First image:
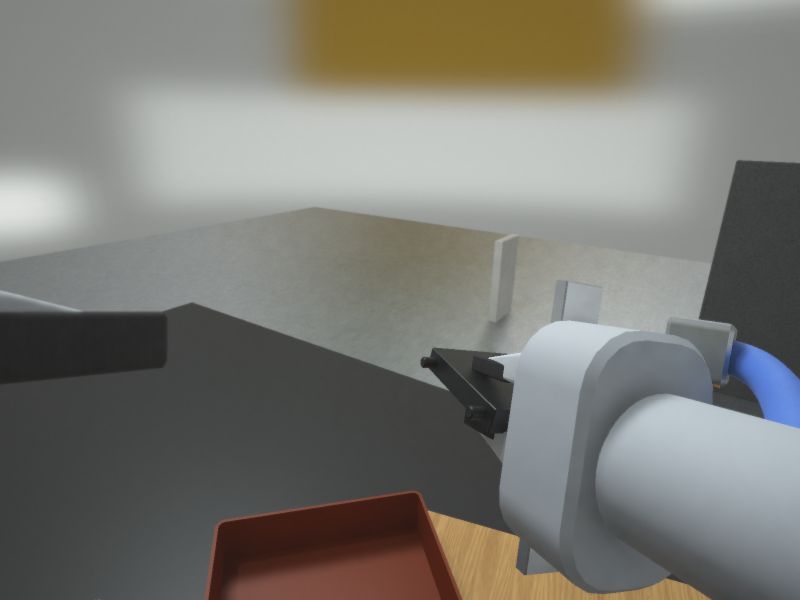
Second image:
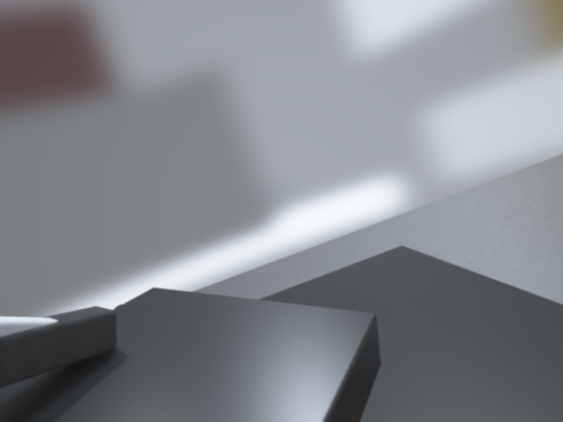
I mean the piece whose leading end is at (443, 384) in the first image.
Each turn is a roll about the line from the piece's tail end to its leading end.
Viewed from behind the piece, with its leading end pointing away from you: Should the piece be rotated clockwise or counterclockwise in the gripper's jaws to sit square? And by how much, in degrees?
clockwise, 15°
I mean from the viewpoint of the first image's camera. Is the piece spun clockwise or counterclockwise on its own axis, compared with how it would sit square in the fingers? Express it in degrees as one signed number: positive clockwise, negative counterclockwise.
15
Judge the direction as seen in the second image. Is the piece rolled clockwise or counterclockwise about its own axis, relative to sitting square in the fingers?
counterclockwise
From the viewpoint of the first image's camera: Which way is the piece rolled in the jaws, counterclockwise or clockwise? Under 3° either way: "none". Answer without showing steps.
clockwise
